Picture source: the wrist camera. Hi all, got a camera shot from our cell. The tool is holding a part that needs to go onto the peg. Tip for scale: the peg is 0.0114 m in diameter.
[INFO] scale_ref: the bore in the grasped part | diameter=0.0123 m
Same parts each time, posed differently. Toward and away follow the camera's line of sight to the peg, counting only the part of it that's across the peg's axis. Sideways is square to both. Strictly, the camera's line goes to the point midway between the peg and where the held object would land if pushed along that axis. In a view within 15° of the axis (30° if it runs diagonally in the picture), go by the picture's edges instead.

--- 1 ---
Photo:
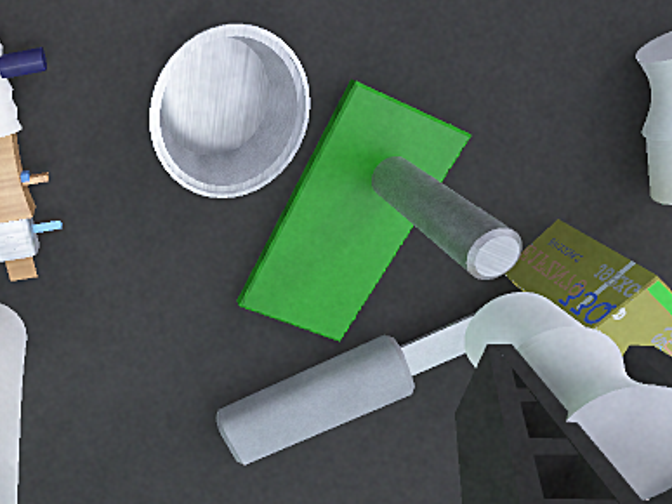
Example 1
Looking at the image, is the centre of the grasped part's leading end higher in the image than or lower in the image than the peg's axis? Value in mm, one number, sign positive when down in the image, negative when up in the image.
9
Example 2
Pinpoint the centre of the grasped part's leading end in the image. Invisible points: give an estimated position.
(511, 334)

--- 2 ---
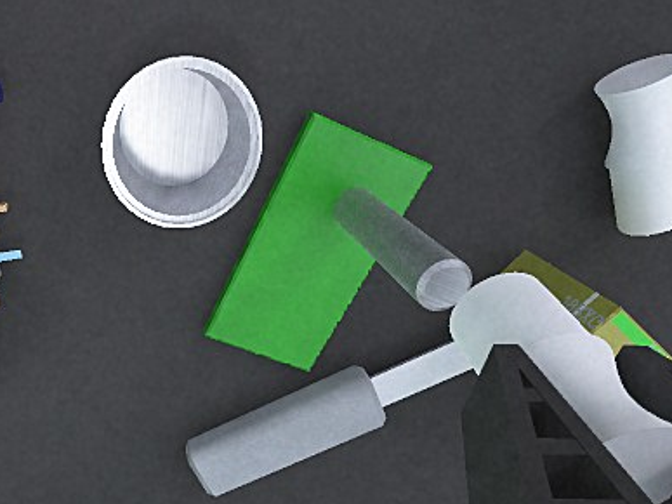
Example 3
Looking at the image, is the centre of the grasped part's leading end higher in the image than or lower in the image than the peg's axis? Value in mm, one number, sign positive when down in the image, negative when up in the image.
-2
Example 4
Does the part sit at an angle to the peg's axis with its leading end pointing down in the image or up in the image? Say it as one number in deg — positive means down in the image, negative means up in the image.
-8
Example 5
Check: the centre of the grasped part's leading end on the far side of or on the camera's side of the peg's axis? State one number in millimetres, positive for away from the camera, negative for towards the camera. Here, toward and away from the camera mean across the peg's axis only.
3
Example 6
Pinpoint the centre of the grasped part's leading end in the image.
(496, 312)

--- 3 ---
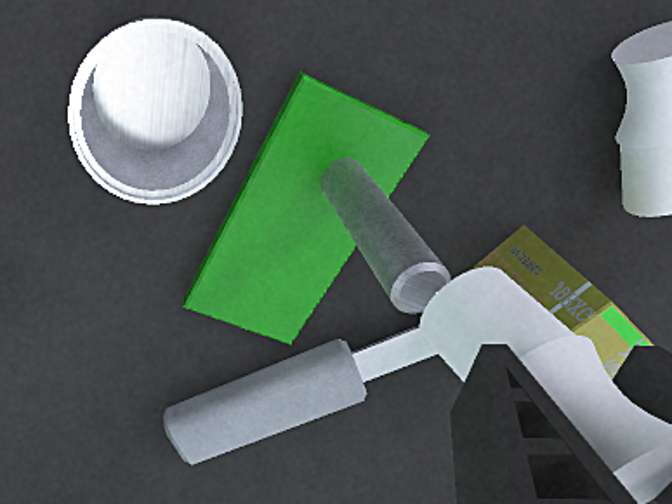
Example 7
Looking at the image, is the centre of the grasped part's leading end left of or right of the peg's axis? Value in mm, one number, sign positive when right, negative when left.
4
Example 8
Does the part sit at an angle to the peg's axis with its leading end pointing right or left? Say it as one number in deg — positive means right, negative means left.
-6
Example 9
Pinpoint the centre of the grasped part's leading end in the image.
(462, 305)
